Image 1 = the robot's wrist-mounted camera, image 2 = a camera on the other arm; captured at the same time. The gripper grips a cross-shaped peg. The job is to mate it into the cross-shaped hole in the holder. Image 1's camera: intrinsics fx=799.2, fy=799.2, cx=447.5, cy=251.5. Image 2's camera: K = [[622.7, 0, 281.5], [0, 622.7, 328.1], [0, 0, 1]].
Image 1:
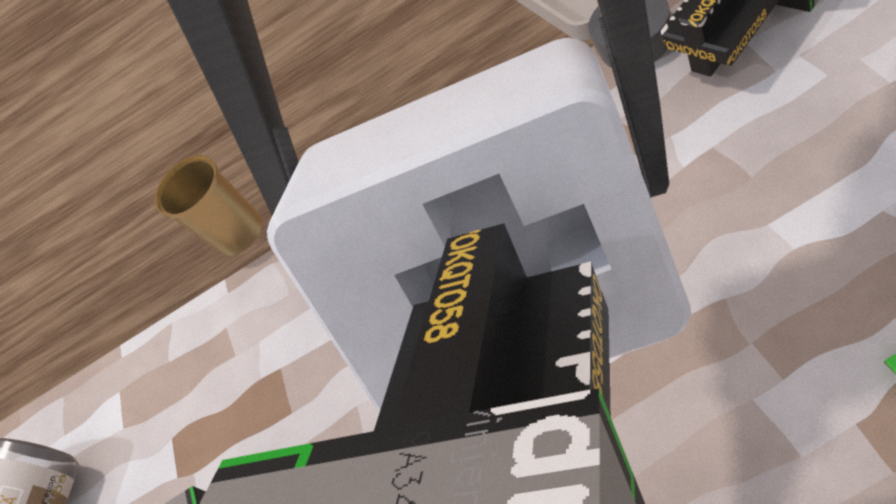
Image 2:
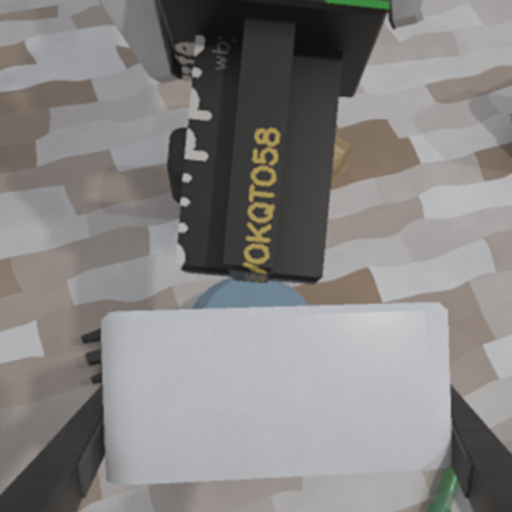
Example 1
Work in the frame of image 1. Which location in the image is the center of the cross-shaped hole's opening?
(501, 272)
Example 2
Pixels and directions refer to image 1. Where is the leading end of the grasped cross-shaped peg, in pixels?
(509, 303)
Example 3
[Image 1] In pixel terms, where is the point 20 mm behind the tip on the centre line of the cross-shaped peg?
(498, 375)
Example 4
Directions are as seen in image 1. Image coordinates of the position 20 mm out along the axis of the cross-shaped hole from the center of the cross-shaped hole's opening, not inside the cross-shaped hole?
(503, 333)
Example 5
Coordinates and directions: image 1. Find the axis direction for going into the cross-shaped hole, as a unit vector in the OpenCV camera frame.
[0.04, -0.51, 0.86]
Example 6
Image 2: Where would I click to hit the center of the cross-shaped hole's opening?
(252, 310)
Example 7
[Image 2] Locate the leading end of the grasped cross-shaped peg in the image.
(249, 277)
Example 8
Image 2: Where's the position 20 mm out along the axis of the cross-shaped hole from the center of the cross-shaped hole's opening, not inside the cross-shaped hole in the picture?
(250, 226)
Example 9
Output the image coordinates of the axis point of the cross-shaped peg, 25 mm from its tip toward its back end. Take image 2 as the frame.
(258, 174)
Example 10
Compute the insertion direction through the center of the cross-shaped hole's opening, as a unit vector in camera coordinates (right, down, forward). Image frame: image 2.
[0.03, 1.00, 0.01]
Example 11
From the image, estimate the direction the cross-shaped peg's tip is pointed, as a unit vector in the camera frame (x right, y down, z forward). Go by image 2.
[-0.09, 1.00, 0.00]
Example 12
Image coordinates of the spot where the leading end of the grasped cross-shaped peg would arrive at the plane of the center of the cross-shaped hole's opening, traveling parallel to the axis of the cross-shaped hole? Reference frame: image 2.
(250, 311)
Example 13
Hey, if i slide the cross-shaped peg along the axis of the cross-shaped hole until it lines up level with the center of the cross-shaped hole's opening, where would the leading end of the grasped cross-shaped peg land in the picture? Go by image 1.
(508, 279)
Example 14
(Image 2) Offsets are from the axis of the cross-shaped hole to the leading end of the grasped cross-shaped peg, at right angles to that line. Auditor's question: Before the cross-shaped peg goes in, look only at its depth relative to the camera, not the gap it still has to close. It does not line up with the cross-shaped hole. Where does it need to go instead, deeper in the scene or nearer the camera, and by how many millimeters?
Nearer the camera, 2.1 mm
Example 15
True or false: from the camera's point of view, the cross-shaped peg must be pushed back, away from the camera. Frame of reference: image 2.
False
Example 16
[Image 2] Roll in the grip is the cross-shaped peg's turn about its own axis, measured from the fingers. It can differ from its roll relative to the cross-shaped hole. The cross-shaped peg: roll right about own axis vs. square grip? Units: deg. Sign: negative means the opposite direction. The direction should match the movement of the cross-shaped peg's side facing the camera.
22
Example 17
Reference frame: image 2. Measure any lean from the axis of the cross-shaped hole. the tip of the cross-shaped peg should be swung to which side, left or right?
right
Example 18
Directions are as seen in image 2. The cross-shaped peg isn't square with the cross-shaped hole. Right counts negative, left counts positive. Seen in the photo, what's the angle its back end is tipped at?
-7°
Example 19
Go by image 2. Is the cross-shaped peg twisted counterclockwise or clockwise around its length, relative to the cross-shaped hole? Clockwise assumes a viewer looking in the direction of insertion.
clockwise
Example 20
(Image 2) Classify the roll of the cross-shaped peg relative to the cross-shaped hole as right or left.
left
